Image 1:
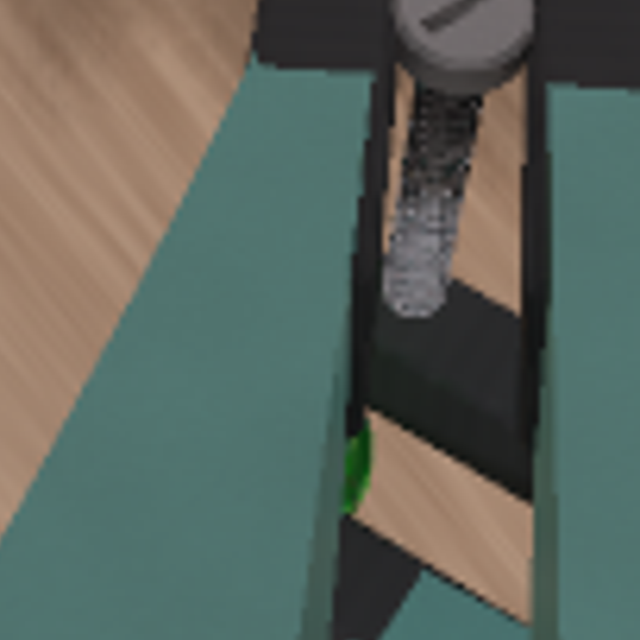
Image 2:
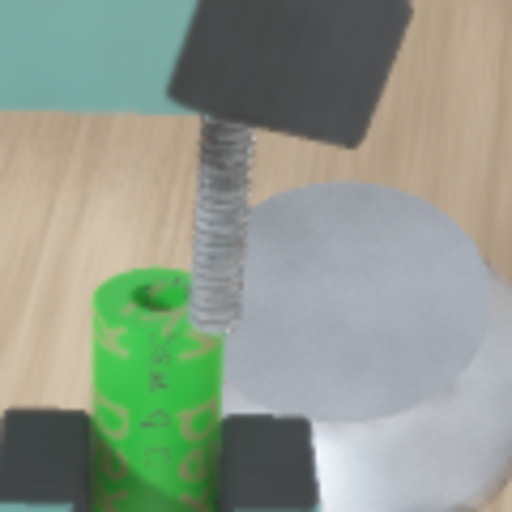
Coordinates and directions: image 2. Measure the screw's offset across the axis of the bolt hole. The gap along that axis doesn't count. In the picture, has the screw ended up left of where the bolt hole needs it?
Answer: No
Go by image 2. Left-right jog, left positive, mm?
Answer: 5.3 mm
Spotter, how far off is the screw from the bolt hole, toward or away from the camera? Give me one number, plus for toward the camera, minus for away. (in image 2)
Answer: +9.2 mm
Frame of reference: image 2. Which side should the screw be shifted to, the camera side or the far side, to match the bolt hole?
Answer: The far side, 9.2 mm.
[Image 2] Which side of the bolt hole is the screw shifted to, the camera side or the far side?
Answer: The camera side, 9.2 mm.
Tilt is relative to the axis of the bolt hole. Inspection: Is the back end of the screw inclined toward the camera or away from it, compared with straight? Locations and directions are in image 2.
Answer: The back end is inclined 2.8° toward the camera.
